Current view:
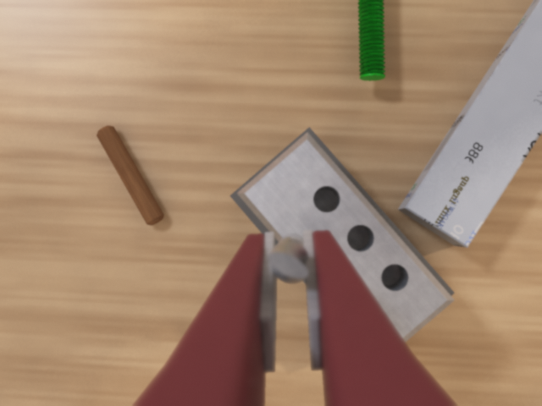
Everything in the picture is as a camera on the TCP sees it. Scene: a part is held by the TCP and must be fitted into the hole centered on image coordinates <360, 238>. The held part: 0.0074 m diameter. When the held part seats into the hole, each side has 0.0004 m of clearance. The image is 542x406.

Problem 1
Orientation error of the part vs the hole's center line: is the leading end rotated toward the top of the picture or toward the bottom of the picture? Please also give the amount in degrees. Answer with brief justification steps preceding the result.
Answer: Leading end at x=292, y=245
50 mm back along its center line: x=290, y=256
If it were straight, that would be at x=285, y=252
The difference has a component of 3.2 px toward the bottom of the picture
At about 4.85 px/mm, that's 3.2 / 4.85 = 0.7 mm
Its tail end leans asin(0.7 / 50) = 1° that way, so its leading end points toward the top of the picture
So: Up, 1°

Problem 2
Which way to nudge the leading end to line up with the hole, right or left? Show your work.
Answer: Leading end at x=292, y=245, hole at x=360, y=238
Gap along the axis ≈ 14.6 mm
Pushed straight in, it lands at x=294, y=244
Its miss has a component of 66.4 px left
Scale that way ≈ 3.29 px/mm
Offset = 66.4 / 3.29 = 20.2 mm
So: Right

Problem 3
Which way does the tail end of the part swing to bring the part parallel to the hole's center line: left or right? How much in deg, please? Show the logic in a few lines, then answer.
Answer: Leading end at x=292, y=245
50 mm back along its center line: x=290, y=256
If it were straight, that would be at x=285, y=252
The difference has a component of 5.1 px right
At about 4.84 px/mm, that's 5.1 / 4.84 = 1.1 mm
Its tail end leans asin(1.1 / 50) = 1° that way, so its leading end points left
So: Left, 1°

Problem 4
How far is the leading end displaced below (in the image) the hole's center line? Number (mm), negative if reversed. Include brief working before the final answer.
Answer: Leading end at x=292, y=245, hole at x=360, y=238
Gap along the axis ≈ 14.6 mm
Pushed straight in, it lands at x=294, y=244
Its miss has a component of 6.3 px toward the bottom of the picture
Scale that way ≈ 3.28 px/mm
Offset = 6.3 / 3.28 = 1.9 mm
So: 1.9

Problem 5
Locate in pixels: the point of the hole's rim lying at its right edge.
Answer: x=374, y=238

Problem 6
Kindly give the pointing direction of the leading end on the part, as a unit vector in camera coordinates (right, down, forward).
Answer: [0.04, 0.02, 1.00]

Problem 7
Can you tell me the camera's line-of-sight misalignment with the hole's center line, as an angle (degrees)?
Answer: 4°

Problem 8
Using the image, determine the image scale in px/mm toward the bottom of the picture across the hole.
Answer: 3.3
